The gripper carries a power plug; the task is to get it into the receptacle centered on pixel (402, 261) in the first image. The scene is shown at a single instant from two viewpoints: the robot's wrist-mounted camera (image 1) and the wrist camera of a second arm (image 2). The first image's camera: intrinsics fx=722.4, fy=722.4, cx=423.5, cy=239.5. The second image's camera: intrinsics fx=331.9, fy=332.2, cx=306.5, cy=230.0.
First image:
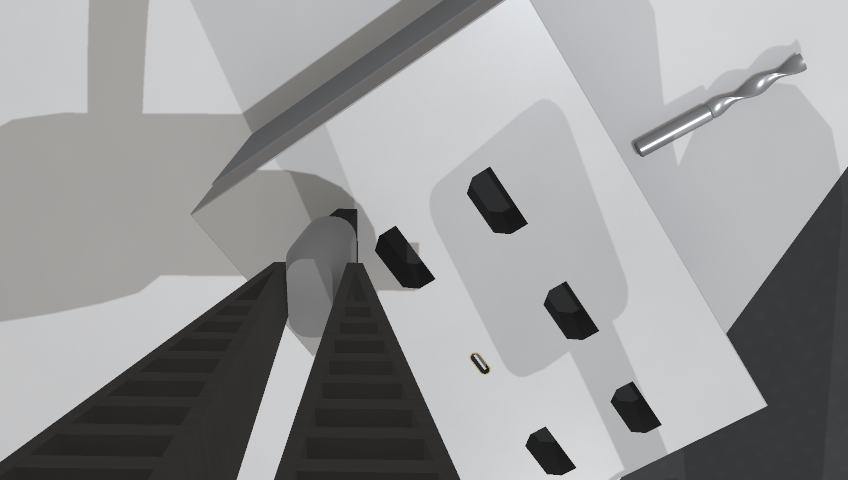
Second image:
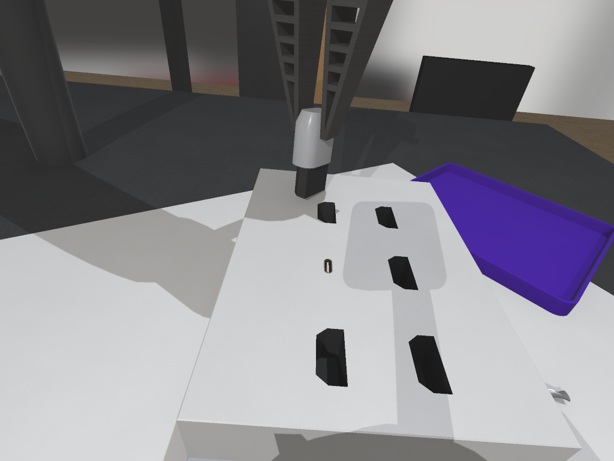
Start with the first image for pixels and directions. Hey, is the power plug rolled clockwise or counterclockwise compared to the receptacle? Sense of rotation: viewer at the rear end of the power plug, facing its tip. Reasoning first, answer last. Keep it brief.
Across its tip, its midline runs from x=326, y=242 to x=357, y=243
Matched to the receptacle, that would run from x=329, y=250 to x=355, y=234
So it's rolled about 34° clockwise
So: Clockwise
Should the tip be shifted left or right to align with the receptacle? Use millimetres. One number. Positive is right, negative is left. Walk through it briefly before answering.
Tip at x=342, y=242, receptacle at x=402, y=261
Gap along the axis ≈ 2.6 mm
Pushed straight in, it lands at x=342, y=239
Its miss has a component of 62.1 px left
Scale that way ≈ 3.33 px/mm
Offset = 62.1 / 3.33 = 18.6 mm
So: +18.6
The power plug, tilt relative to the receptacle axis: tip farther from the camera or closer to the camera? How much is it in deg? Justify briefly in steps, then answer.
If it were straight, the power plug would be seen about 25° from end-on
It's seen about 19° from end-on
Its rear end leans 25 - 19 = 6° closer to the camera, so its tip points farther from the camera
So: Farther, 6 degrees
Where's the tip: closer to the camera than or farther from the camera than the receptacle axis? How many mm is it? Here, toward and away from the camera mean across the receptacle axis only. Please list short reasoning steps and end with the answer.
The first image: tip at x=342, y=242, receptacle at x=402, y=261
The second image: tip at x=308, y=192, receptacle at x=326, y=211
Let g be the gap along the axis, d the offset away from the first image's camera, and s the offset to the right in the first image
s ≈ -18.7 mm
In the first image it looks -4.3 mm out along the axis: 0.43 g + 0.9 d + 0.09 s = -4.3
In the second image it looks 10.2 mm out along the axis: 0.85 g - 0.42 d - 0.33 s = 10.2
Solving: g = 2.7 mm, d = -4.2 mm
So: Closer, 4.2 mm
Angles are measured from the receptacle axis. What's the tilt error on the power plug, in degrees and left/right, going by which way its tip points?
4° right
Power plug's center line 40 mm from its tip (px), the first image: x=315, y=290
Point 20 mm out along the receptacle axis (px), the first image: x=400, y=292
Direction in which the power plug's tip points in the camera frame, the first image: [0.06, -0.28, 0.96]
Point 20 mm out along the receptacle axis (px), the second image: x=330, y=179
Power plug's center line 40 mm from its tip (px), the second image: x=316, y=121
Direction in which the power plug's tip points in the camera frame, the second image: [-0.10, 0.88, 0.47]
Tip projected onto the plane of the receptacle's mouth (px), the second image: x=308, y=195
